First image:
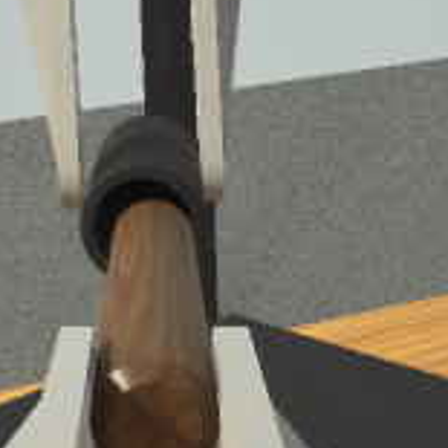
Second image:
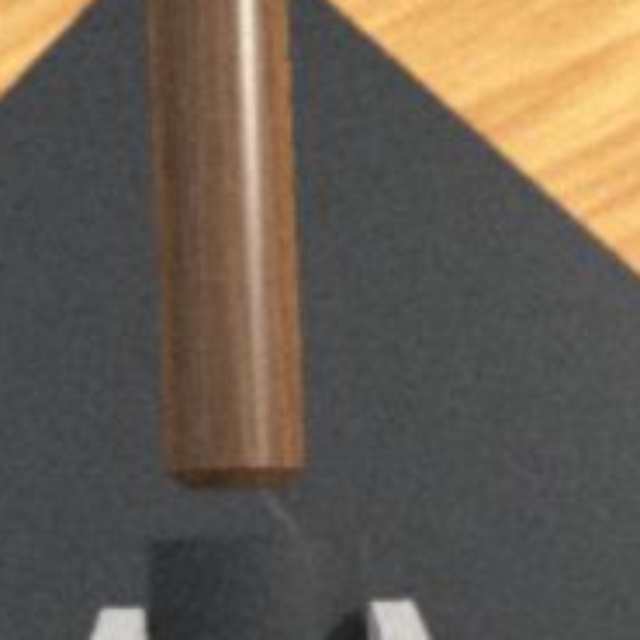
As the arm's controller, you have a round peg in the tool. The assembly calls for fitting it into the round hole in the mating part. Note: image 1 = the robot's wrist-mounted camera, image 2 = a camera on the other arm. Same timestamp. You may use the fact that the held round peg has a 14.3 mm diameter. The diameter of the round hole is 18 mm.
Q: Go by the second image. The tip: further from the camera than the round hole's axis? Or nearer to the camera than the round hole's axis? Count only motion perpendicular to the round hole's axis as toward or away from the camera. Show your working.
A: The second image: tip at (235, 488), round hole at (255, 537)
The first image: tip at (152, 237), round hole at (142, 226)
Let g be the gap along the axis, d the offset away from the second image's camera, and s the offset to the right in the second image
s ≈ -1.9 mm
In the second image it looks 5.1 mm out along the axis: 1.0 g = 5.1
In the first image it looks 1.8 mm out along the axis: 0.23 g + 0.96 d + 0.15 s = 1.8
Solving: g = 5.1 mm, d = 1.0 mm
So: further
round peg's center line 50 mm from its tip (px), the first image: (153, 314)
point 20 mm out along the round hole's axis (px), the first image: (139, 254)
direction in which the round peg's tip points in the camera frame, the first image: [0.08, -0.21, 0.97]
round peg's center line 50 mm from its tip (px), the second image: (218, 16)
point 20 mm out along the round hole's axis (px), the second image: (250, 345)
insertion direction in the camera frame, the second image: [0.02, 1.00, -0.04]
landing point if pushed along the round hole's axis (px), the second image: (236, 537)
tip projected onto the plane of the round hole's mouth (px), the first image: (153, 231)
